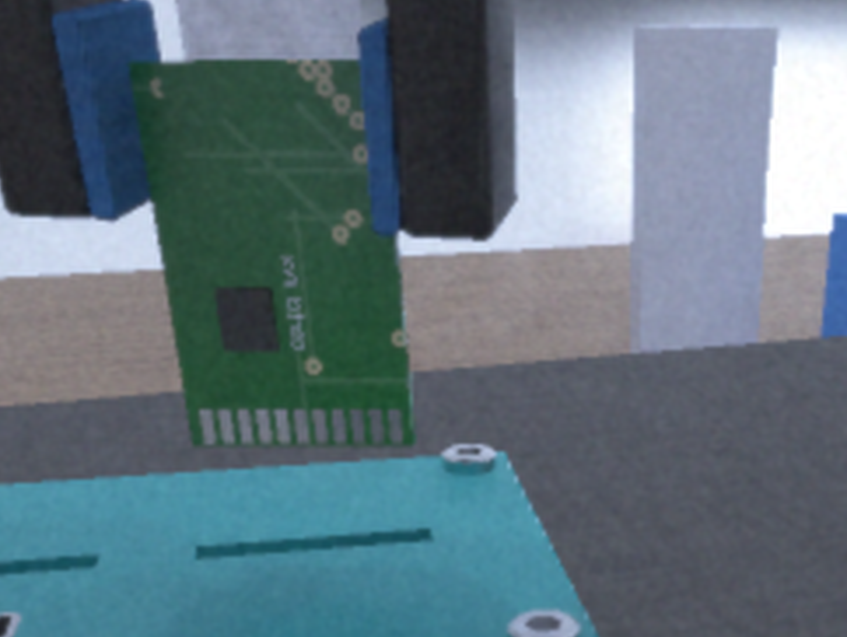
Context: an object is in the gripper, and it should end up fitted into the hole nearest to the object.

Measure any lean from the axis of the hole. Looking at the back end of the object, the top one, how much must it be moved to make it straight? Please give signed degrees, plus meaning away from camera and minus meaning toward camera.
-4°

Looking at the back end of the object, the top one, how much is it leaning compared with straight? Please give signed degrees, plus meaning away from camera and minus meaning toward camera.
+4°

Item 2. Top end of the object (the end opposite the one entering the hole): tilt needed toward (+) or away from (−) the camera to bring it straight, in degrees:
4°
